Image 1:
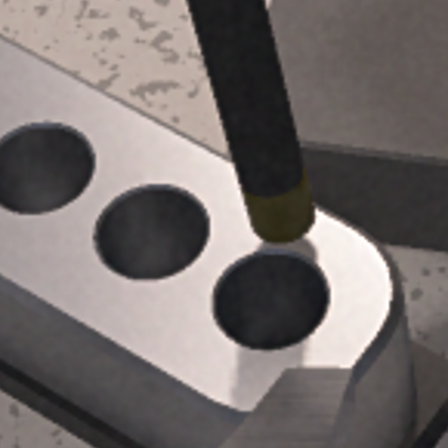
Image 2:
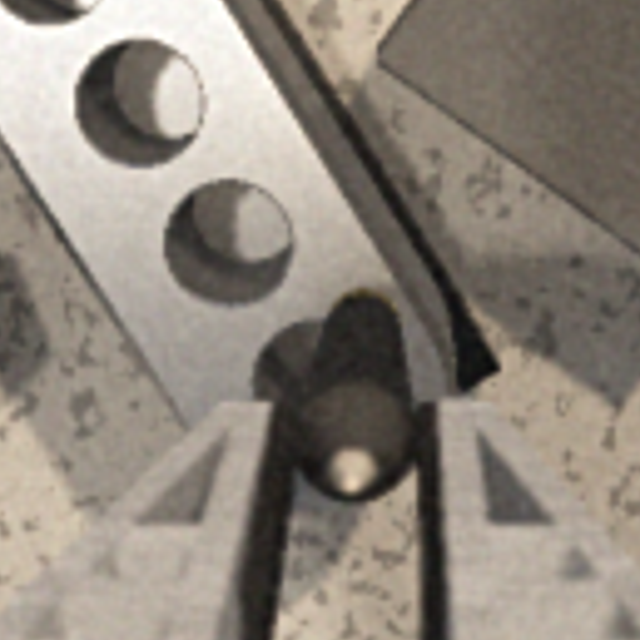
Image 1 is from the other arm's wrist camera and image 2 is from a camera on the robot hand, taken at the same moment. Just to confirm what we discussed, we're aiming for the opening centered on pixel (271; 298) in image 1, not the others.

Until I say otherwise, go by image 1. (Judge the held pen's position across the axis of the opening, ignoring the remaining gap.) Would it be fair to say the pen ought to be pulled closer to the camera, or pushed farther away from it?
pulled
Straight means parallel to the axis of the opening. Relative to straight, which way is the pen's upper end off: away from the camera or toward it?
Its upper end is off away from the camera.
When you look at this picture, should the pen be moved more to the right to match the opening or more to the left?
left
